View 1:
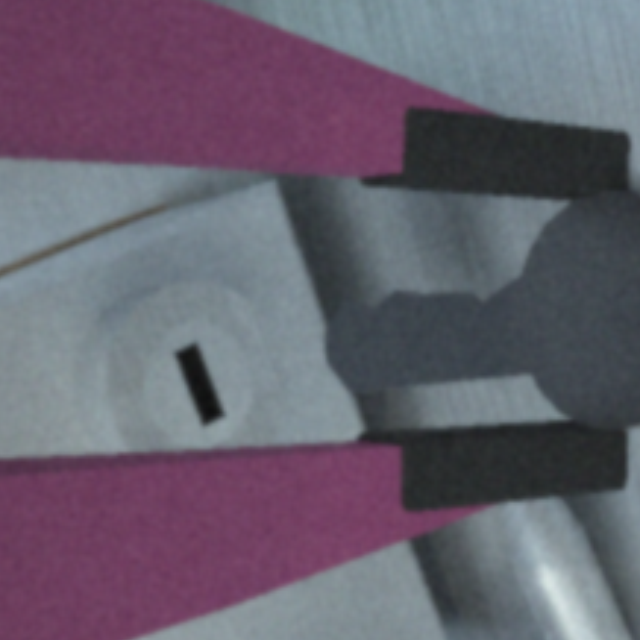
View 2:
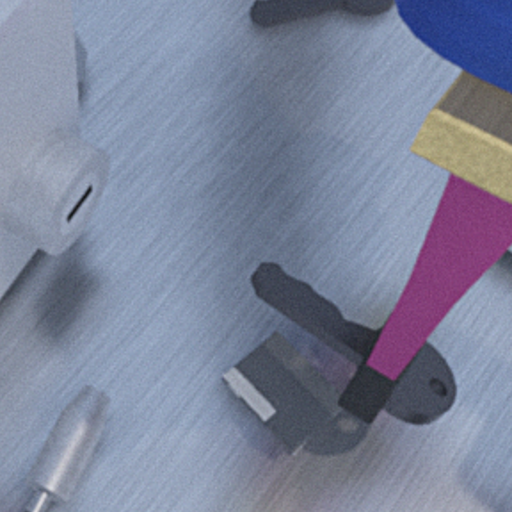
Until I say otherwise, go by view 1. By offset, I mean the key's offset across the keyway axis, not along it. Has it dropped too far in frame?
No

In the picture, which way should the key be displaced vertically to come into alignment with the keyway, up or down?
Down

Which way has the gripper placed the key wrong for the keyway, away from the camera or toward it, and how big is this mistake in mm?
Toward the camera, 4.0 mm.

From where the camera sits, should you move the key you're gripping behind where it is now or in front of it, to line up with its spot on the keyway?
Behind

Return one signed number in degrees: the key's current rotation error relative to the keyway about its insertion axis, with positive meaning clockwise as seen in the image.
22

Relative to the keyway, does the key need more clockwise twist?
No.

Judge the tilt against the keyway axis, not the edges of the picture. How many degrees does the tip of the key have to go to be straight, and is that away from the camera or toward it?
11°, away from the camera

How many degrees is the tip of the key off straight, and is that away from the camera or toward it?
11°, toward the camera

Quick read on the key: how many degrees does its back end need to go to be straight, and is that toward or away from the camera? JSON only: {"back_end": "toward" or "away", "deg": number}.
{"back_end": "toward", "deg": 11}

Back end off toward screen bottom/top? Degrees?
Toward screen top, 2°
